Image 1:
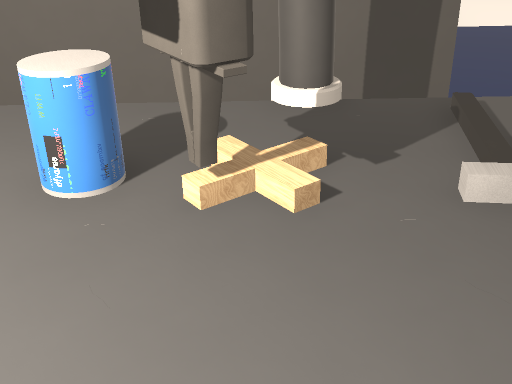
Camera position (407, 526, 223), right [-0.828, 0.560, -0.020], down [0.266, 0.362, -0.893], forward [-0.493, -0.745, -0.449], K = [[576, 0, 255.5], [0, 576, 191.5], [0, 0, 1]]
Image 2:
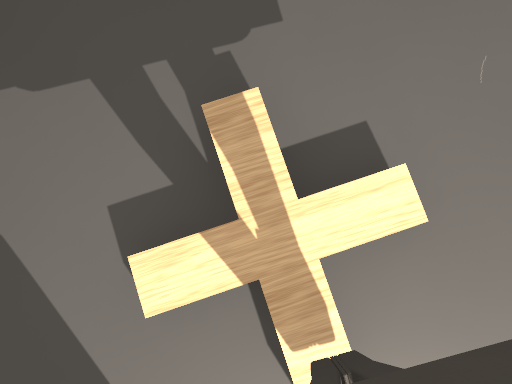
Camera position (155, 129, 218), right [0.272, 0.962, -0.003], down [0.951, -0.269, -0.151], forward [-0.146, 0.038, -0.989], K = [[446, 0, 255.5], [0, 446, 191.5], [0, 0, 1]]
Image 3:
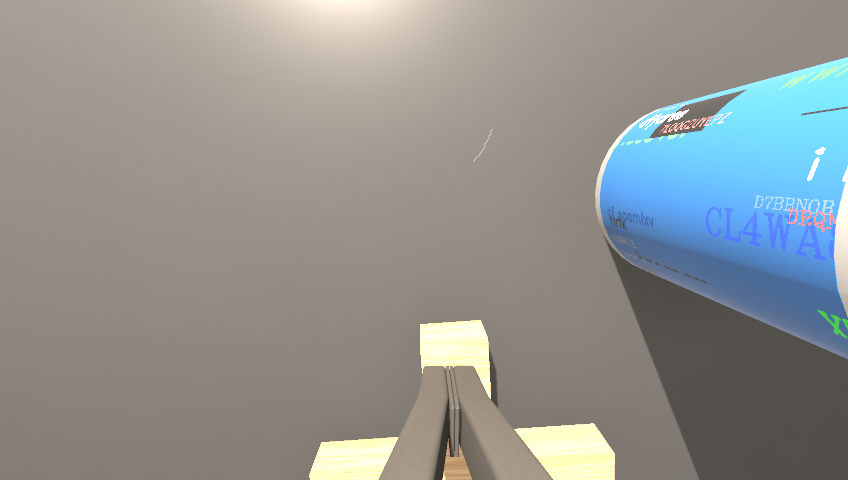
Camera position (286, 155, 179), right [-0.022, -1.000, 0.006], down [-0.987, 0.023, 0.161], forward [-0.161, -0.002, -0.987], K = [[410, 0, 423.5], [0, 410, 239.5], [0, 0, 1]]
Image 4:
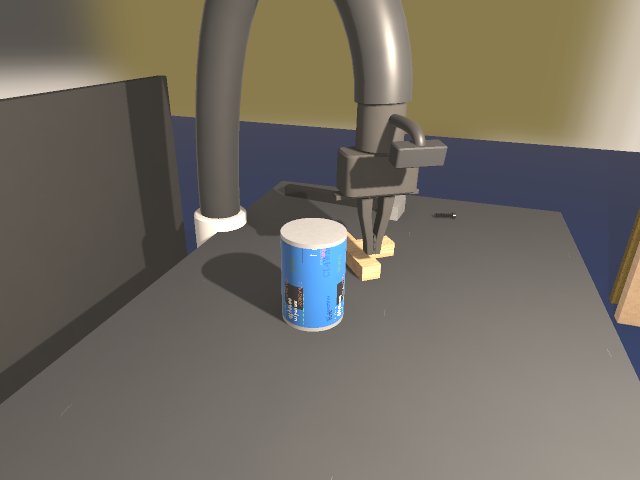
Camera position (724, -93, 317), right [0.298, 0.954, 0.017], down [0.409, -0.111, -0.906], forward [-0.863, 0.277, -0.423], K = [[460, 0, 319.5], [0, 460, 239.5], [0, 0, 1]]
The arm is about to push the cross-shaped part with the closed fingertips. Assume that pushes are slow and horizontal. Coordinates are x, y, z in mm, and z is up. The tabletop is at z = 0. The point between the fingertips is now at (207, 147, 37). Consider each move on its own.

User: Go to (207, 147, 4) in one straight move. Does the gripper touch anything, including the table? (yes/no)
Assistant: yes

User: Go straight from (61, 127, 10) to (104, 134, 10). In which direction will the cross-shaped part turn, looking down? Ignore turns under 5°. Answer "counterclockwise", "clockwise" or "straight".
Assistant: straight

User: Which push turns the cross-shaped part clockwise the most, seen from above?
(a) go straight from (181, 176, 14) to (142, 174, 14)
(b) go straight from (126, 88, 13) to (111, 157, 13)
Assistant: (b)

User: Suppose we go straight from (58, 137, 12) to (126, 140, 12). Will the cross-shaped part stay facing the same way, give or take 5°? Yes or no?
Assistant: Yes

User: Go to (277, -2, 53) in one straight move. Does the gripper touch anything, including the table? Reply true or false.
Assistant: true

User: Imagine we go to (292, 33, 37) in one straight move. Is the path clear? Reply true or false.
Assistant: false

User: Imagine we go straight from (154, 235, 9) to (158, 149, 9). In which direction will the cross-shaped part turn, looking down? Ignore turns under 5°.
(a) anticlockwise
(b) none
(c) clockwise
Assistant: c

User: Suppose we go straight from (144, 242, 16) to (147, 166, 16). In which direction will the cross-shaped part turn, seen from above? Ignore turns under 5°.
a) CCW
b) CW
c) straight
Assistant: c

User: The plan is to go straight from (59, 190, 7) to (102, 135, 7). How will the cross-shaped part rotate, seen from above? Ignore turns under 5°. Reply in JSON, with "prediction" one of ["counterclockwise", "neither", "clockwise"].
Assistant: {"prediction": "counterclockwise"}

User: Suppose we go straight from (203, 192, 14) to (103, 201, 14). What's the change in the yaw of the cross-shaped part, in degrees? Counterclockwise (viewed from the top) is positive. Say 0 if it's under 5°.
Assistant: 41

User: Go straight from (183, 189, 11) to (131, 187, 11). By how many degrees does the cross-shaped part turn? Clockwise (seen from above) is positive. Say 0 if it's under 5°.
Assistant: -27

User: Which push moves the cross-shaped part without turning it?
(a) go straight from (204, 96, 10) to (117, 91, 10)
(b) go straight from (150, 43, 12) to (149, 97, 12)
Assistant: (b)

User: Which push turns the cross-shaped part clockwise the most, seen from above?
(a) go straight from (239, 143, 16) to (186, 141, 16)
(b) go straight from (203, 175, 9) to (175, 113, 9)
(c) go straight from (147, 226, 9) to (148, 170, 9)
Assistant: (b)
